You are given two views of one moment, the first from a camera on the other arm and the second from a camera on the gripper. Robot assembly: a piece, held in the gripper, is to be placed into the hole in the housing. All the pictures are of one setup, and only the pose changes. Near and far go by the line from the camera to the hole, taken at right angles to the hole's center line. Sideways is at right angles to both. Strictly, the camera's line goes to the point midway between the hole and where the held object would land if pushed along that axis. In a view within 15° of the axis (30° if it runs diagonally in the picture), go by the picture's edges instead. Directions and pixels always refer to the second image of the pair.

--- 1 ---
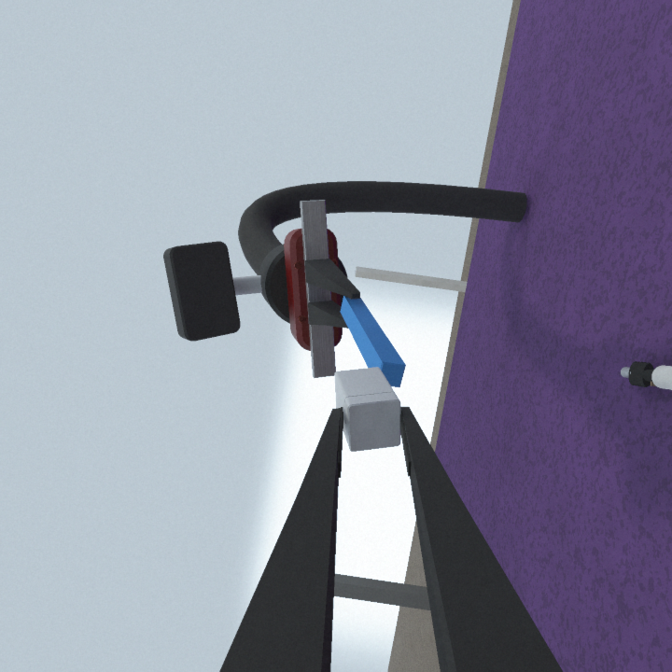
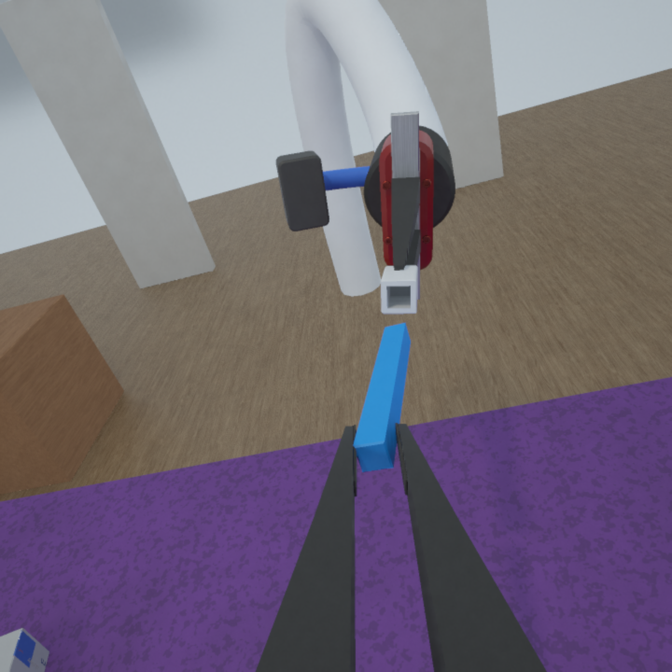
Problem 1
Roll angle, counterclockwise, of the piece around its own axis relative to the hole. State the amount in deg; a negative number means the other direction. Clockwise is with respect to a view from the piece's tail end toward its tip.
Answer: 14
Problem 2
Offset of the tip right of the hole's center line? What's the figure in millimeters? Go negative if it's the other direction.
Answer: 2
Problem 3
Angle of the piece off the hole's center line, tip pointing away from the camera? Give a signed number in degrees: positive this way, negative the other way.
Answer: -1
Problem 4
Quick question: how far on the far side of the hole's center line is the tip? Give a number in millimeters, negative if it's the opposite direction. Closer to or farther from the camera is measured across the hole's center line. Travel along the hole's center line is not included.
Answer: 13
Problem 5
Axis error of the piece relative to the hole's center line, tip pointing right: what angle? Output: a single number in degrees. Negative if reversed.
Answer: 1

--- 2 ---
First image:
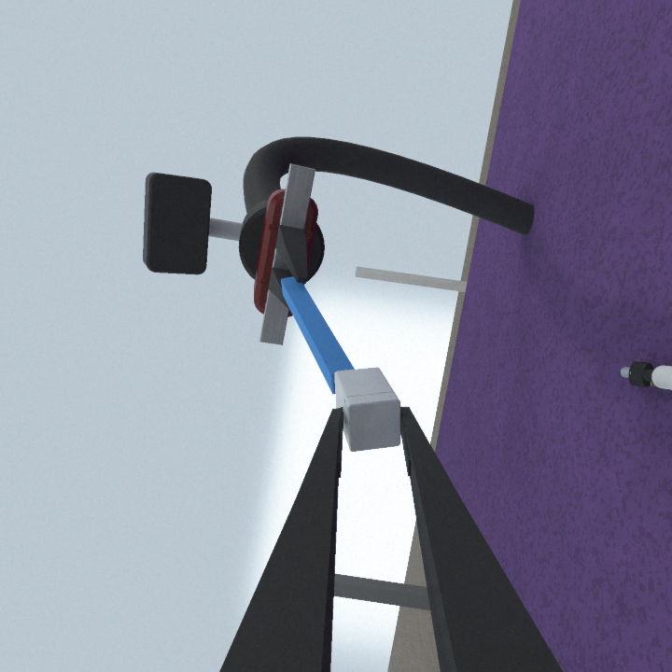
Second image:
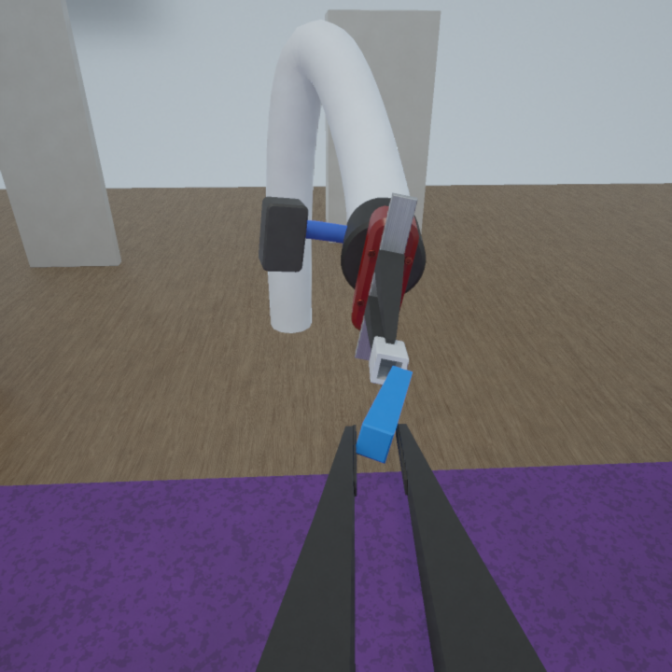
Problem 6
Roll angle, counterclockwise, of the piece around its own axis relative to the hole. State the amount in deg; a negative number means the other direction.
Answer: -4
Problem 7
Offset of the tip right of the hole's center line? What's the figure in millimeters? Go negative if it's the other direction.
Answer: 4
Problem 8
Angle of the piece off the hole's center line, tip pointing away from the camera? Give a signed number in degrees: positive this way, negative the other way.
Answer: 12
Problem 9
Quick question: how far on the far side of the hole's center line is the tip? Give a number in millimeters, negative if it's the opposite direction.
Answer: -1
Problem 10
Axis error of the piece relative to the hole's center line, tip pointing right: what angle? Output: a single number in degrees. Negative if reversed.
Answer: 7

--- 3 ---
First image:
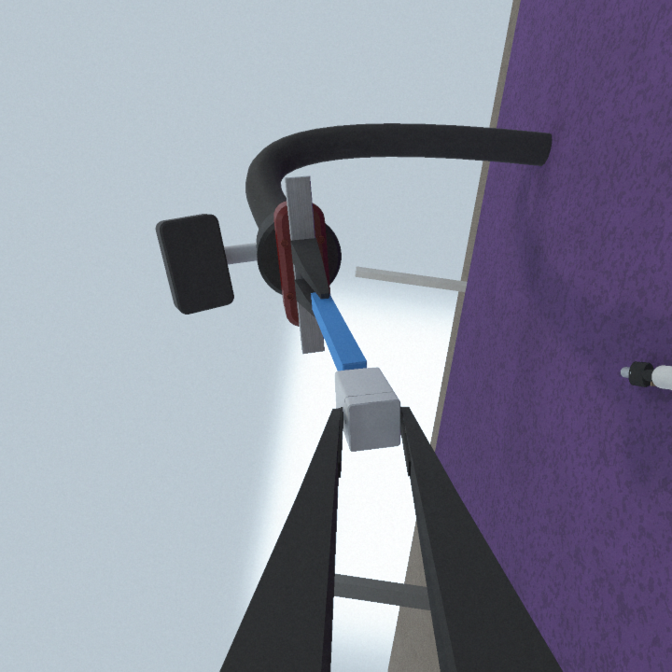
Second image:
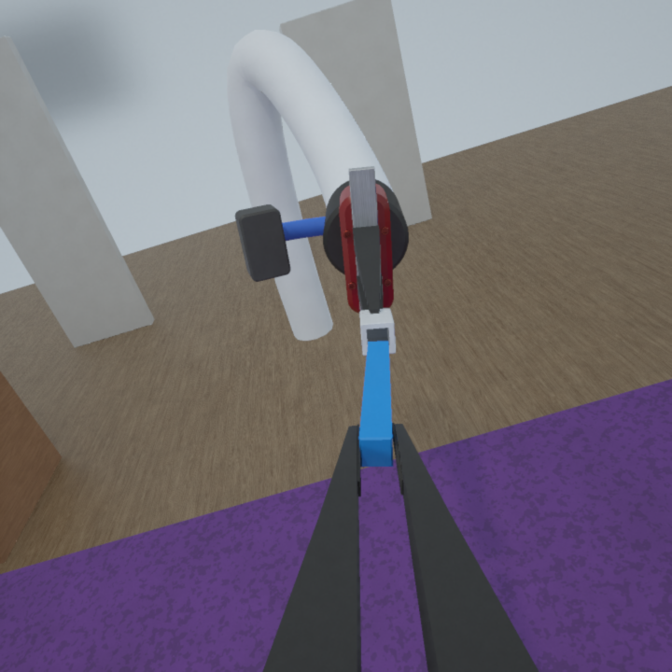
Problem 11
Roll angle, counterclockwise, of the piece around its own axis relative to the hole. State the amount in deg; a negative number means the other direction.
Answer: -2
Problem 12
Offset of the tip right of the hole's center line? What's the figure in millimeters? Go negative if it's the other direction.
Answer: 0
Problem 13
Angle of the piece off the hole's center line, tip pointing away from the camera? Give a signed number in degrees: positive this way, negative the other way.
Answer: 1
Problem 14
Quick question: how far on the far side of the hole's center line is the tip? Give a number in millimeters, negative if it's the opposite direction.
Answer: 1
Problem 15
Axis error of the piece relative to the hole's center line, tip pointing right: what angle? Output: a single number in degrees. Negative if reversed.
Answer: 3

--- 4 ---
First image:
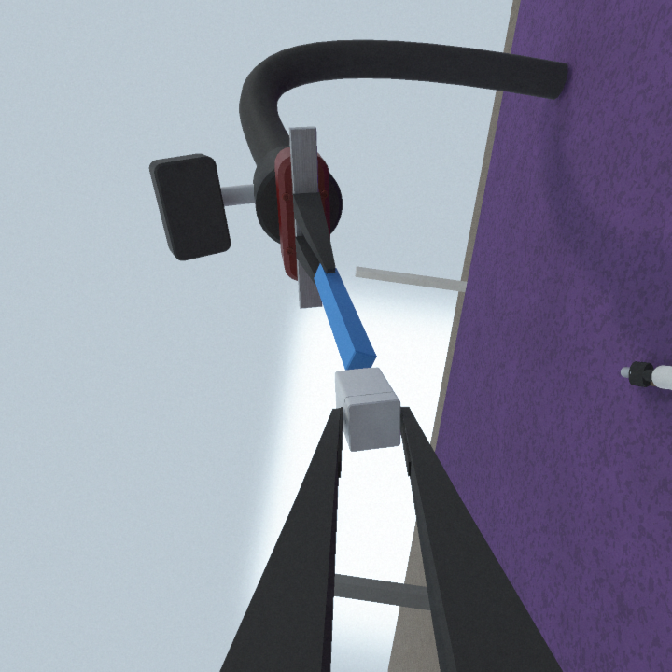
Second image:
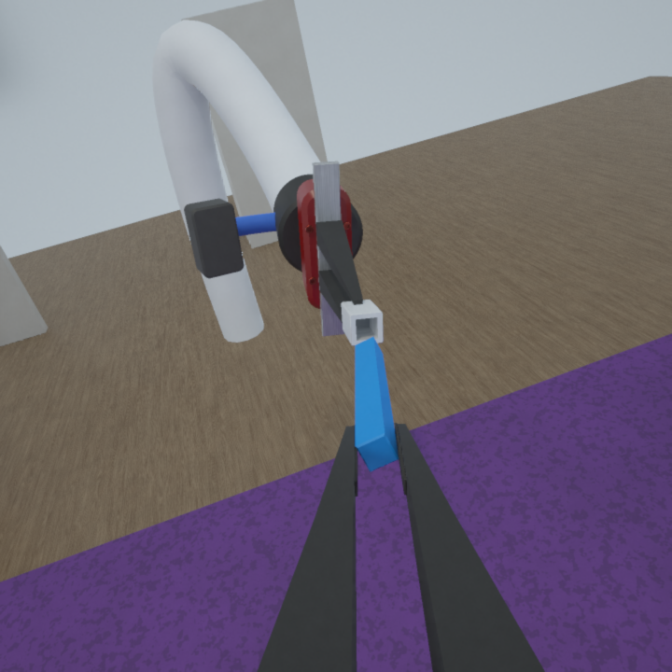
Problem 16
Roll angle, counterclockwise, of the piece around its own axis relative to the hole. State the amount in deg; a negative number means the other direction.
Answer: 24
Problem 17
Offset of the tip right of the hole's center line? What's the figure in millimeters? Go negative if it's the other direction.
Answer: -2
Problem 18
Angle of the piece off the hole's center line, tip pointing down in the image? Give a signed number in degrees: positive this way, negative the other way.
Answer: 0
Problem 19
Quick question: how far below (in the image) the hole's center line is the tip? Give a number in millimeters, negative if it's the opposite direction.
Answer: 4
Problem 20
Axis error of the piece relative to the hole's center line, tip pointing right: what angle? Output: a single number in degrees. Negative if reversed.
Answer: 10

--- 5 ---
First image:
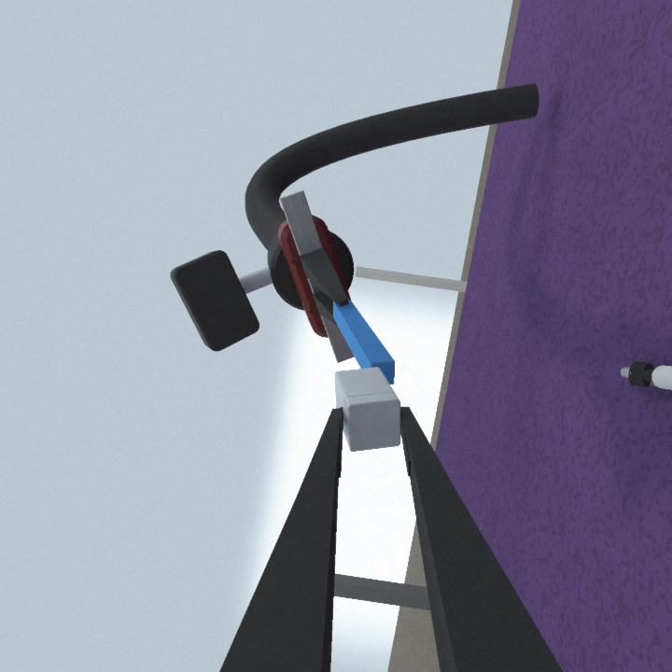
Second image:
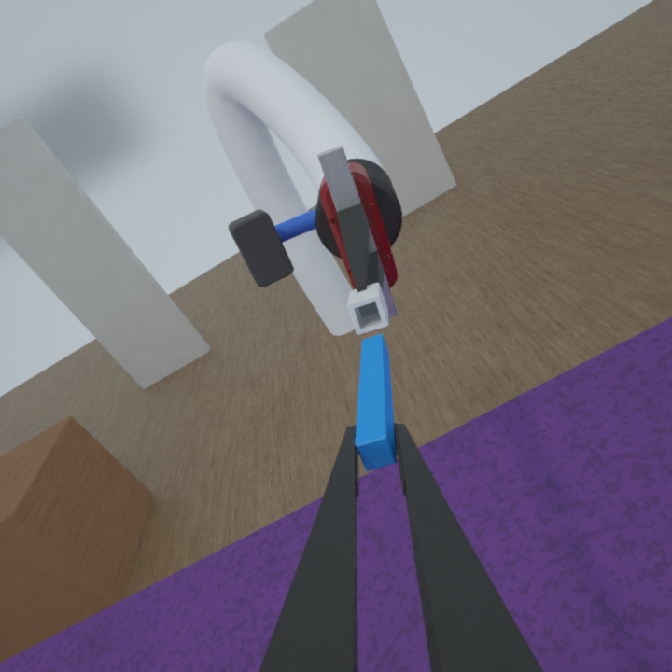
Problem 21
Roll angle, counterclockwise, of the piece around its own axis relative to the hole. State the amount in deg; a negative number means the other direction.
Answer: 2
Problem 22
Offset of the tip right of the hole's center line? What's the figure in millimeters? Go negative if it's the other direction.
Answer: 3
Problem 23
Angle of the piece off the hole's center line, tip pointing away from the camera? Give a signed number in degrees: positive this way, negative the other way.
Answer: 0
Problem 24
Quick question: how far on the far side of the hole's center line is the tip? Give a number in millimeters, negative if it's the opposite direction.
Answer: 10
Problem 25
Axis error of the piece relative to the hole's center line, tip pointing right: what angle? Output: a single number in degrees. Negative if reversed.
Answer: 0

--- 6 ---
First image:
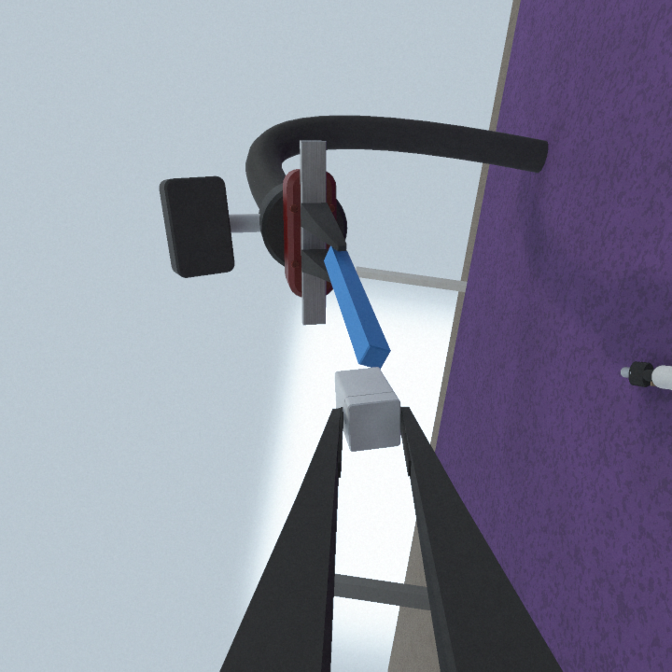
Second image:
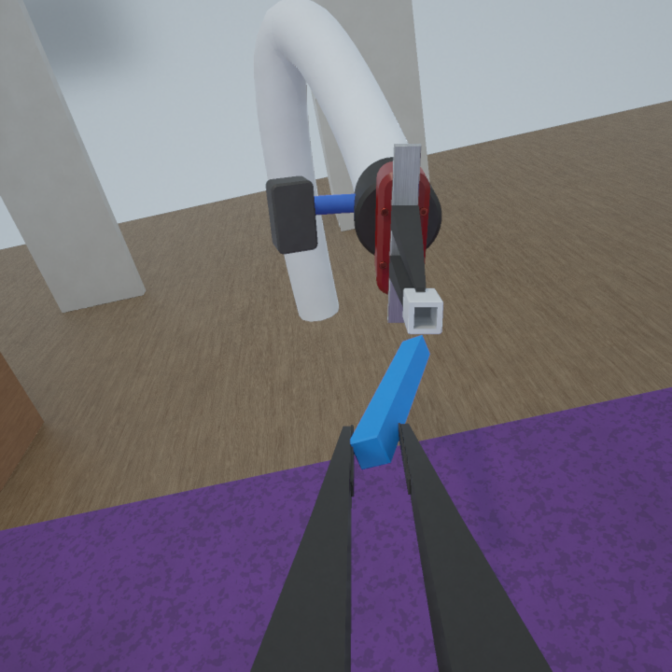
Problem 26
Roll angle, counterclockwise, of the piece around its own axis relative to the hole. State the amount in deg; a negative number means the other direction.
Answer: 24
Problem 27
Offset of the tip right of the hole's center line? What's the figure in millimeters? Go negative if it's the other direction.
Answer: -8
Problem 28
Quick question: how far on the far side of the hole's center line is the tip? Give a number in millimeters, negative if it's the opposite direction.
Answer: 6
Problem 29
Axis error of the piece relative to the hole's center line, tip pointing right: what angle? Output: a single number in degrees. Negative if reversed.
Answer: 14
